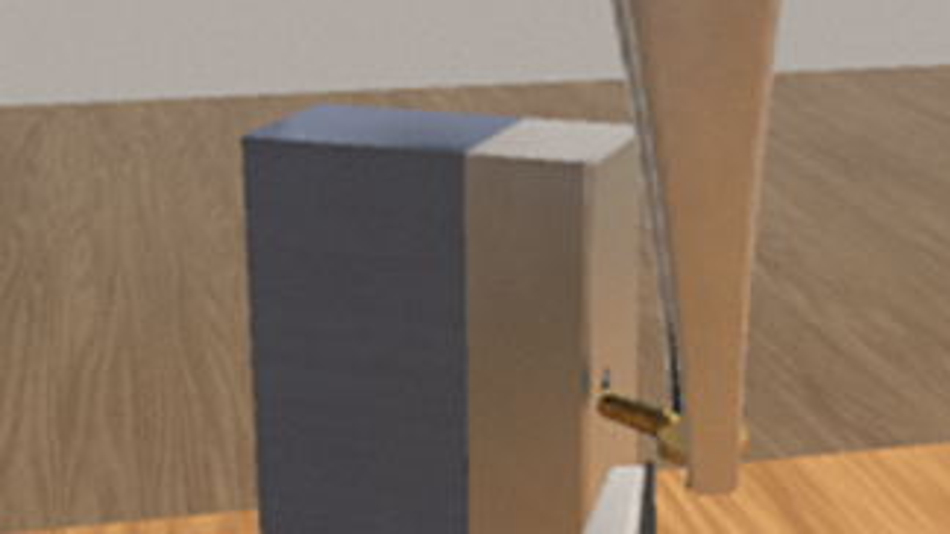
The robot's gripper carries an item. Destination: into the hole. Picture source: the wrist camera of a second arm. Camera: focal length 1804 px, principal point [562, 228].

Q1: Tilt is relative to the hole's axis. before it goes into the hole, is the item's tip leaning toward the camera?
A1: no

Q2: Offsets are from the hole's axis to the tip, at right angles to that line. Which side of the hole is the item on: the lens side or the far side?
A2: the lens side

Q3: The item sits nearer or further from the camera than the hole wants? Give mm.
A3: Nearer, 8 mm.

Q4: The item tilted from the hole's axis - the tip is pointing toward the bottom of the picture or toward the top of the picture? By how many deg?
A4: 11° up

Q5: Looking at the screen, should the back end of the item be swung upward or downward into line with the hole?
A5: upward

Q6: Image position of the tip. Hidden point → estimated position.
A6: [605, 403]

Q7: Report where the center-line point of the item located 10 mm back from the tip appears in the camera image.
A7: [662, 424]

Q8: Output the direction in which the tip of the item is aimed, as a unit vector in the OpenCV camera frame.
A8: [-0.74, -0.23, 0.63]

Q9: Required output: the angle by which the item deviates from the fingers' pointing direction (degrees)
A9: 96

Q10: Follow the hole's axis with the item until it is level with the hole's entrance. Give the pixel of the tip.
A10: [588, 401]
